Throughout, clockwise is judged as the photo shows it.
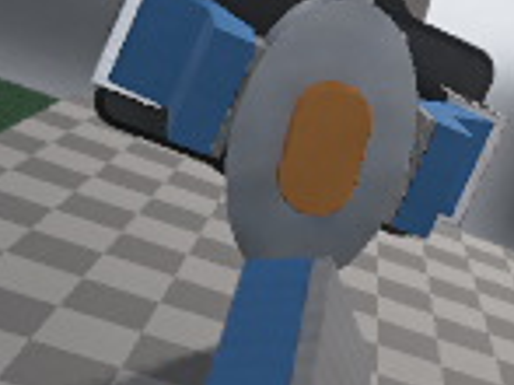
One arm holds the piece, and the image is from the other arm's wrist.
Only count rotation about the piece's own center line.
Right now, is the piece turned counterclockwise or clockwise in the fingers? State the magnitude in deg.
Counterclockwise, 8.3 degrees
